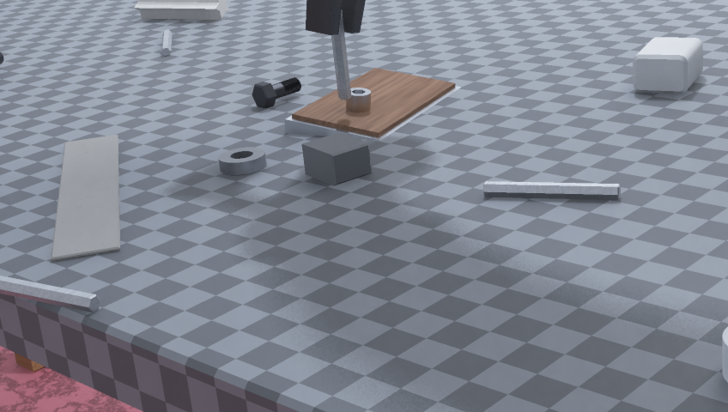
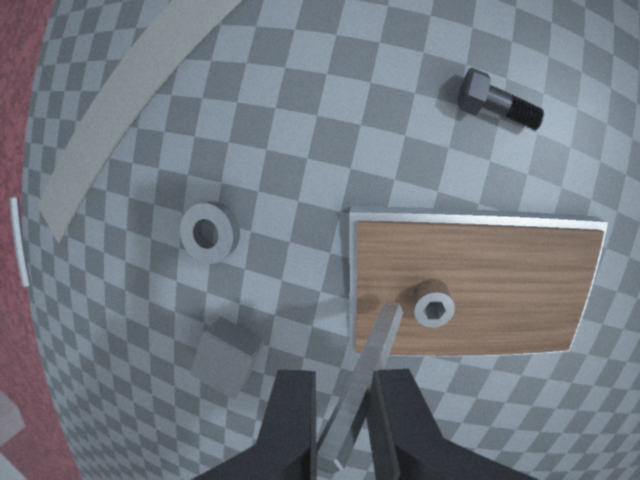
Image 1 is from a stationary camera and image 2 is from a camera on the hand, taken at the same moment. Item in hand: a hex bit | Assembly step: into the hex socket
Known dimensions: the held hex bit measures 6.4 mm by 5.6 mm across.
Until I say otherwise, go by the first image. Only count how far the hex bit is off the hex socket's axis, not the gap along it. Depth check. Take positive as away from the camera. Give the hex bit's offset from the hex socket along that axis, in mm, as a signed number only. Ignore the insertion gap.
-10.8
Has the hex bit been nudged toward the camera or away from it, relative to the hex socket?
Toward it
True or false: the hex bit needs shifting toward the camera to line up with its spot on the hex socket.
False
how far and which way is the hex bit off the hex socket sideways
6.5 mm left
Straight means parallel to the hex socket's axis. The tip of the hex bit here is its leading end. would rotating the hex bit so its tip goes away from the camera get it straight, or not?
no
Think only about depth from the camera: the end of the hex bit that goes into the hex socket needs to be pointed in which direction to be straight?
Toward the camera
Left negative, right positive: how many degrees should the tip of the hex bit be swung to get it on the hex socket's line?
-6.3°
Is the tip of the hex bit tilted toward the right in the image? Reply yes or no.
yes
